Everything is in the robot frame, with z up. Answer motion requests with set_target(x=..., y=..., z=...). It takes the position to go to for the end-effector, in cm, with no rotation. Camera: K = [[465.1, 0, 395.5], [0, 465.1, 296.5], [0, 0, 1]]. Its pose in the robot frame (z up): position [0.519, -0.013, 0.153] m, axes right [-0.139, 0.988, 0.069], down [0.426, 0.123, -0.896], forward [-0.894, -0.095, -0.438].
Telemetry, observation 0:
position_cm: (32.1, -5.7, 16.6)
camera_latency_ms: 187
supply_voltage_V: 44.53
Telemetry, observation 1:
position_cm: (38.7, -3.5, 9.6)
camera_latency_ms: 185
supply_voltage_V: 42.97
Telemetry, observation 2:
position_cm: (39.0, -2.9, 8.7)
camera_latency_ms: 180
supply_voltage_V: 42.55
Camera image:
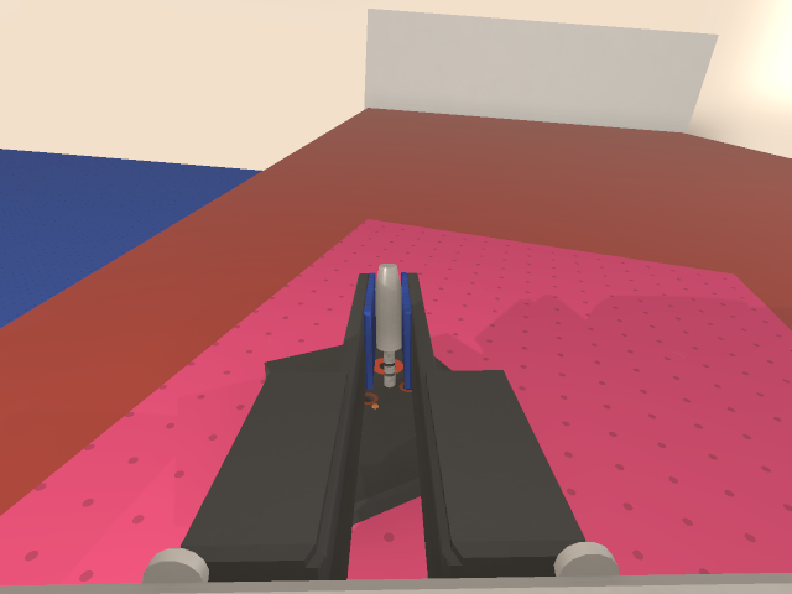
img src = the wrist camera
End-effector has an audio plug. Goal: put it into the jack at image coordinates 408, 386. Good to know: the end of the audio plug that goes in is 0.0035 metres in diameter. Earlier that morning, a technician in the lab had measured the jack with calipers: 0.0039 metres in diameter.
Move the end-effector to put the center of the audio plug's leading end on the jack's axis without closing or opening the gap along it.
set_target(x=38.7, y=-2.3, z=8.7)
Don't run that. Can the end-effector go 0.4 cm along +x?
set_target(x=39.4, y=-2.9, z=8.7)
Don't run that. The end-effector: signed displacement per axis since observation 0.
(6.9, 2.8, -7.9)
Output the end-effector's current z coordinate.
8.7 cm
